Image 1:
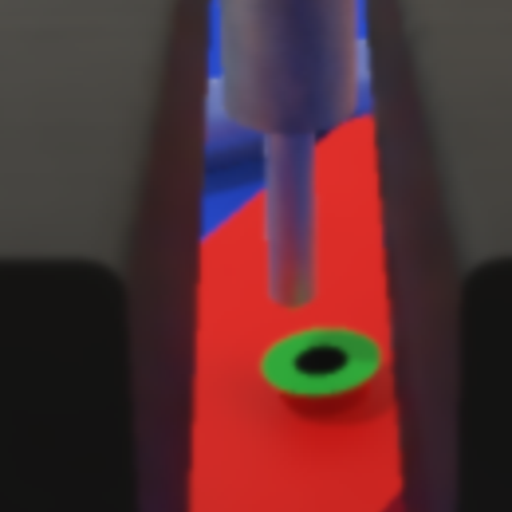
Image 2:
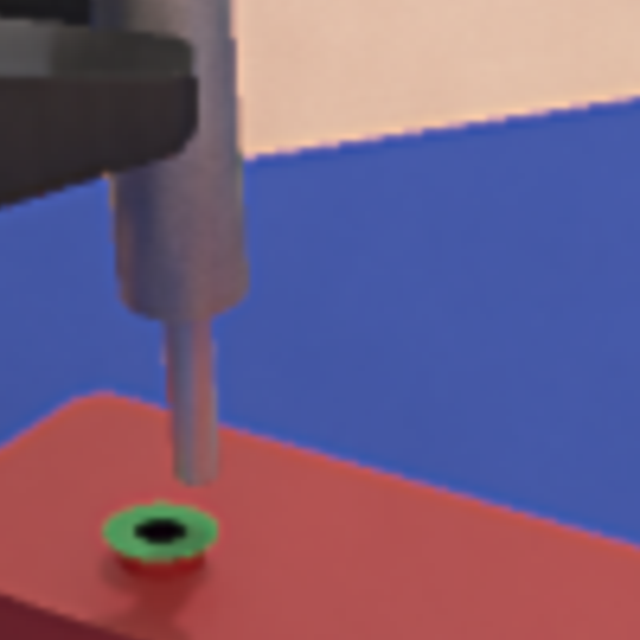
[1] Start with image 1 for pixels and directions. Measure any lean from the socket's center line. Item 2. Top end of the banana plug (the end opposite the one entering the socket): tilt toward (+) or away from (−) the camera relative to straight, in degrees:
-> 4°
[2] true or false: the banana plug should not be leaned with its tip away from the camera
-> true
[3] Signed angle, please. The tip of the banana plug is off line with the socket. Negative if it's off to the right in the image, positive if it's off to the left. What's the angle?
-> 6°
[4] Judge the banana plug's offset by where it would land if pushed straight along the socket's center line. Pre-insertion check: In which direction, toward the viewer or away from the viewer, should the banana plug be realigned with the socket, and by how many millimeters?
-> Toward the viewer, 3.2 mm
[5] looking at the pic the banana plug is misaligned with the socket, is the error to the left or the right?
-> to the left
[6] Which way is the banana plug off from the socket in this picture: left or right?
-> left
